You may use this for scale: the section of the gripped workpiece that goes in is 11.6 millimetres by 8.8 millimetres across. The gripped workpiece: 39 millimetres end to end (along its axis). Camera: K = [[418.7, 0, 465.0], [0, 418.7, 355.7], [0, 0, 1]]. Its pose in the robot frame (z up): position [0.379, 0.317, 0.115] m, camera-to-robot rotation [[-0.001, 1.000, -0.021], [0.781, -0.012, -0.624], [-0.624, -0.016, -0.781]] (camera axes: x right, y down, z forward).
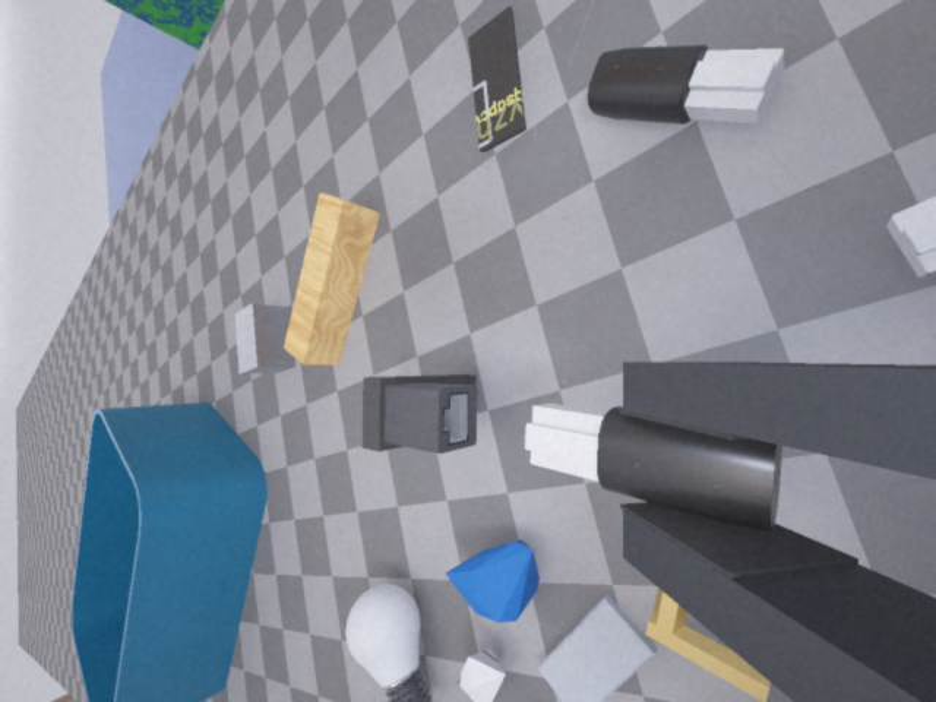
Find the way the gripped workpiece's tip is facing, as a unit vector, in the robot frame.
[-0.07, -1.00, -0.04]
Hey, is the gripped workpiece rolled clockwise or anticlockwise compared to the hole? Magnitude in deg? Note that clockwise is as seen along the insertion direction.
Anticlockwise, 1°
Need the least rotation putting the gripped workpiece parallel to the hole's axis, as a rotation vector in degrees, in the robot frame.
[-3, 0, 3]
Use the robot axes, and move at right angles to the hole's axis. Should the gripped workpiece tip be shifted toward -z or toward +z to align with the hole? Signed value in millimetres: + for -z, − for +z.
4.7
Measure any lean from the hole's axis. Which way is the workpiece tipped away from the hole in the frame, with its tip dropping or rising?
rising
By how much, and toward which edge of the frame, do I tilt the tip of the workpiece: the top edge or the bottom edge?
4° toward the bottom edge
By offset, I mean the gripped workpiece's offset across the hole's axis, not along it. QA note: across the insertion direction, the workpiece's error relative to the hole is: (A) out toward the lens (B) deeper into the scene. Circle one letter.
A
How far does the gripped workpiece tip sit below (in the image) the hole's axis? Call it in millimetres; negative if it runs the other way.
1.0
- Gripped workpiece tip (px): (539, 432)
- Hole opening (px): (458, 418)
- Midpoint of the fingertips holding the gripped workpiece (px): (667, 456)
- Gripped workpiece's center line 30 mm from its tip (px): (703, 465)
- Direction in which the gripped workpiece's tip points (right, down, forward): [-0.75, -0.05, 0.66]
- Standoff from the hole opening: 25.6 mm
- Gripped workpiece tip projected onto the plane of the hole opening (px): (446, 420)
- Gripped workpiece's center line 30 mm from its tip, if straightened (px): (705, 453)
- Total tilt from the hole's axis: 4°
